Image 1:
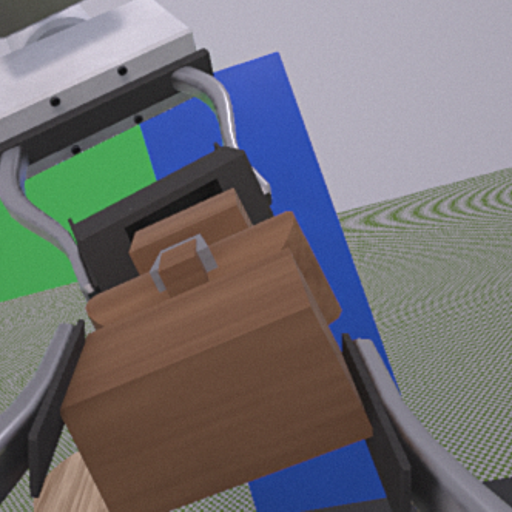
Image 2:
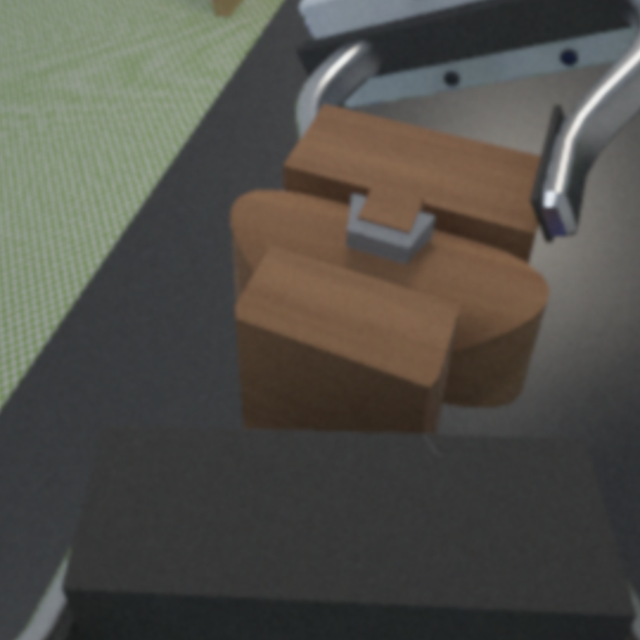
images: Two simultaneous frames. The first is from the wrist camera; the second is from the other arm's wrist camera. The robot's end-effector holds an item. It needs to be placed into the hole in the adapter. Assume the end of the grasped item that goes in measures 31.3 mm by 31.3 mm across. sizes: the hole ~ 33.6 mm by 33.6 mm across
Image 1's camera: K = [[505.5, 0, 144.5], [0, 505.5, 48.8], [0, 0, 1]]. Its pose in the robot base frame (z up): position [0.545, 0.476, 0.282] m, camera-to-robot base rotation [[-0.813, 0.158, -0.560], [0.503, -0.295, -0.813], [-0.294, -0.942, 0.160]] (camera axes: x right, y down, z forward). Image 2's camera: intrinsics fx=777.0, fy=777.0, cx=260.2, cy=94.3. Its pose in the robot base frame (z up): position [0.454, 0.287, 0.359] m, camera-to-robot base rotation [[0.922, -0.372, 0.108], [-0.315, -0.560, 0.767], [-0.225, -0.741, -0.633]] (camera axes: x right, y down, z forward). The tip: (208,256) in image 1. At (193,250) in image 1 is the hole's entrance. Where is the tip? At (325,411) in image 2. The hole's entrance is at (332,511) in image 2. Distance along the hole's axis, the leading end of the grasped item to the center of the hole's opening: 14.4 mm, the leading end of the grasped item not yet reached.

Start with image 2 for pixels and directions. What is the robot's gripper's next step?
Swing the item's back end 21° left, pivoting on its tip. Turn it 2° clockwise, as seen from its back end. Shift the item 1 mm right and 2 mm farther from the camera. Then slide it straight in.
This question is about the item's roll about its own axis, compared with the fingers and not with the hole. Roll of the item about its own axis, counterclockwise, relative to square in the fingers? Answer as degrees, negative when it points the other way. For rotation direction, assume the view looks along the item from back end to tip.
+26
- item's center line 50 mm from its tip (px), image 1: (210,376)
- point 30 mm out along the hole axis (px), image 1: (228,283)
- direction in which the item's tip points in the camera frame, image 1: [0.12, -0.05, 0.99]
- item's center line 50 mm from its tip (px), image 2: (412,206)
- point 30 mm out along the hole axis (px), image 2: (331,337)
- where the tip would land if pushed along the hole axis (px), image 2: (325,504)
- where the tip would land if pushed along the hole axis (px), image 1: (193,243)
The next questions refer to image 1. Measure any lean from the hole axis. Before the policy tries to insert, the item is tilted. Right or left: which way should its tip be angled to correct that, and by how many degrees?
Left, 18 degrees
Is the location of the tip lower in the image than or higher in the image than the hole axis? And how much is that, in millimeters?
higher, 2 mm
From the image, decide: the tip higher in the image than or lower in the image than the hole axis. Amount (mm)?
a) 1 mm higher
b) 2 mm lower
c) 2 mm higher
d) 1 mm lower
c
